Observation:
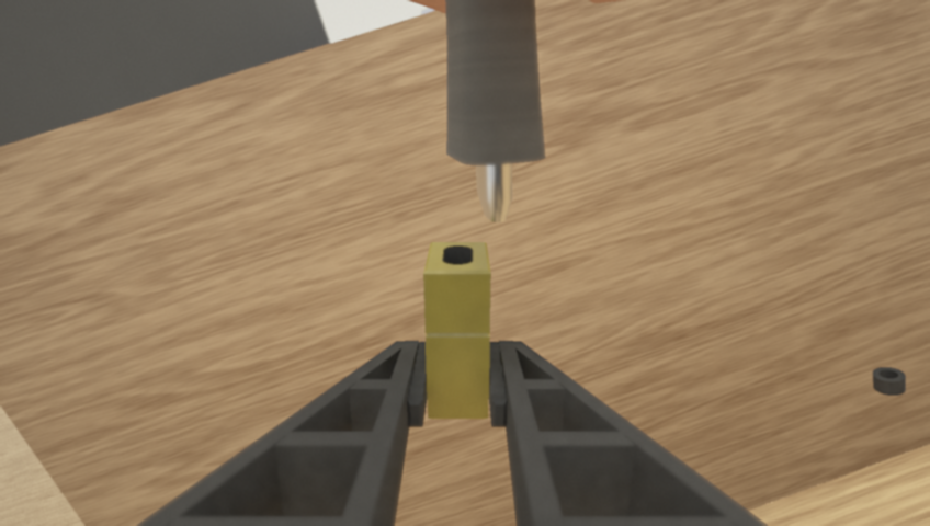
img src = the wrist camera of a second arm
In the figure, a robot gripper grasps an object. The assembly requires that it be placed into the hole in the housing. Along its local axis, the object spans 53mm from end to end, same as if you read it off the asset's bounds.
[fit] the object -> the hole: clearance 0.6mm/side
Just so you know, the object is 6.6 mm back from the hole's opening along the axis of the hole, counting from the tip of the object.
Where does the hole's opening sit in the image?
(457, 254)

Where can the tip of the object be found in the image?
(494, 217)

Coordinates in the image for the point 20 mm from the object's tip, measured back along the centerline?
(489, 57)

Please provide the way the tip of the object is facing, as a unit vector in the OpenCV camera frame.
[0.05, 0.94, 0.34]

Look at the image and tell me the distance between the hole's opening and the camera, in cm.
7.3 cm

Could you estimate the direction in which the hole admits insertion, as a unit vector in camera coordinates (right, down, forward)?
[0.00, 0.94, 0.33]

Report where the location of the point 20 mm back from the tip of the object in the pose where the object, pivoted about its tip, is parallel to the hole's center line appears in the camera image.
(498, 57)

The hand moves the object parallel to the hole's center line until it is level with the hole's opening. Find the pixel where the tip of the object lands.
(493, 264)

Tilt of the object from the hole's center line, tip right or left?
right

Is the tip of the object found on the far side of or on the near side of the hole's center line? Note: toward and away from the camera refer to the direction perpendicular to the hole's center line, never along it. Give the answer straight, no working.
near side

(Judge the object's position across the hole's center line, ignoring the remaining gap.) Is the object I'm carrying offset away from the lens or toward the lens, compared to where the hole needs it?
It's offset toward the lens.

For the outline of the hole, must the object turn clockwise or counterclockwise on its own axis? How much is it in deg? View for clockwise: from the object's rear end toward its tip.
clockwise, 13.6°

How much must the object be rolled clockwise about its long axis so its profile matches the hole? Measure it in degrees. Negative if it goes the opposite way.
+13.6

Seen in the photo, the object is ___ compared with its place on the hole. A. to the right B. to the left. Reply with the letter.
A

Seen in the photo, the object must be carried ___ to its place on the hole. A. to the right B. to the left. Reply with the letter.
B
